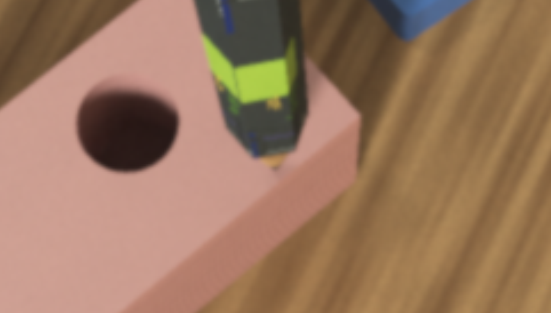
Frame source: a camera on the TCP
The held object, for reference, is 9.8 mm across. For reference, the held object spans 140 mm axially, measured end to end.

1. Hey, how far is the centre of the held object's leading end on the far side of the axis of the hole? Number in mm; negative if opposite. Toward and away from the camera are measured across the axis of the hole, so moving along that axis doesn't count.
-10.2

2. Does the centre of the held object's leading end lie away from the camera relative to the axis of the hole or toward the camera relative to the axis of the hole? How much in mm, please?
toward, 10.2 mm

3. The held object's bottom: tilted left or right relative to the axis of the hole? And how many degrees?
right, 1°

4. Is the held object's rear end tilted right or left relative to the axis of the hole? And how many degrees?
left, 1°

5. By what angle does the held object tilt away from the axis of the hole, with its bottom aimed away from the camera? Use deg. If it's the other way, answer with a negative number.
1

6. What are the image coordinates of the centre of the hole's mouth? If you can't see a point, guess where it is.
(127, 122)

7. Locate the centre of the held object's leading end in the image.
(275, 166)

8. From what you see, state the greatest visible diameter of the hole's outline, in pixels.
104 px

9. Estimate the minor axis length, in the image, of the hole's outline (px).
99 px

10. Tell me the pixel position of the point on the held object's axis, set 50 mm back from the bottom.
(255, 49)

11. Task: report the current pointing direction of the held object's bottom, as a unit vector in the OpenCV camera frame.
[0.12, 0.33, 0.94]

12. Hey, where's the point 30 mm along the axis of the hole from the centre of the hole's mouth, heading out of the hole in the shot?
(100, 49)

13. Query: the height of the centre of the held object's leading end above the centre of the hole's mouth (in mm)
0.2 mm

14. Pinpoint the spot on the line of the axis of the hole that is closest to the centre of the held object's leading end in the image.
(127, 122)

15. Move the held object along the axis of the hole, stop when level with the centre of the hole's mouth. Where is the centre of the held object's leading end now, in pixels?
(275, 166)
